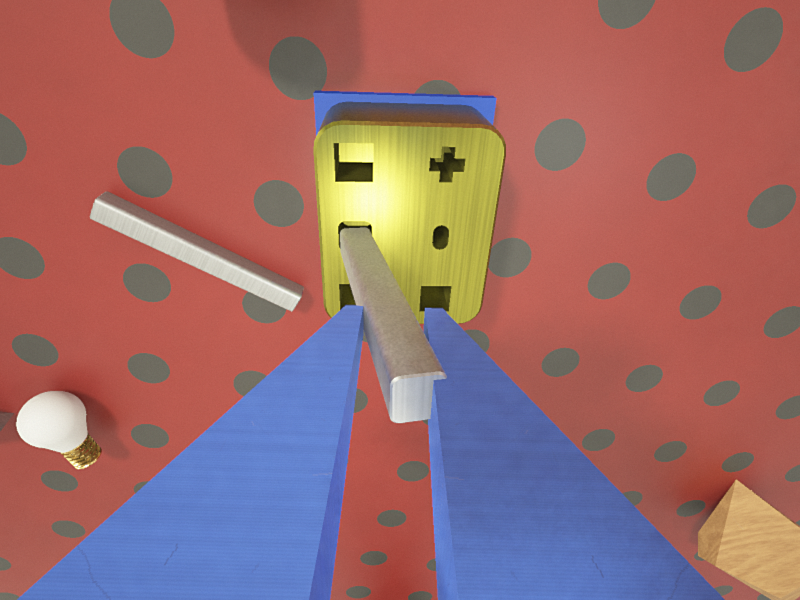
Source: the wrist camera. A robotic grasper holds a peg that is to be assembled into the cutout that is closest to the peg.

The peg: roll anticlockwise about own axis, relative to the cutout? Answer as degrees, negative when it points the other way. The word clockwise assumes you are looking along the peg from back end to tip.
0
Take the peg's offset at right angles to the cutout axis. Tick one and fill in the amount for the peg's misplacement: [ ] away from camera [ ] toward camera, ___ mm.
Away from camera, 0.7 mm
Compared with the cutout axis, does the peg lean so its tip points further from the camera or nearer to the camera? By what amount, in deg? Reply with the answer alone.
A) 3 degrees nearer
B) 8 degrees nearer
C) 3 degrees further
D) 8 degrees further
D
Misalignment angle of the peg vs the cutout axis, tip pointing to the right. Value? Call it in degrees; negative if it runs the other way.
-9
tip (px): [355, 242]
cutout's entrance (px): [355, 236]
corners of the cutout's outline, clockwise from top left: [337, 220], [372, 221], [372, 252], [339, 252]
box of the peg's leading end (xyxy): [339, 226, 370, 257]
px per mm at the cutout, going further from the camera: 3.2
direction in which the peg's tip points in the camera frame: [-0.21, -0.43, 0.88]
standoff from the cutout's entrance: 2.0 mm
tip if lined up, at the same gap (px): [355, 239]
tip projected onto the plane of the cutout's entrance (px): [355, 239]
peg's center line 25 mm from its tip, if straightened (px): [352, 288]
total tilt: 12 degrees
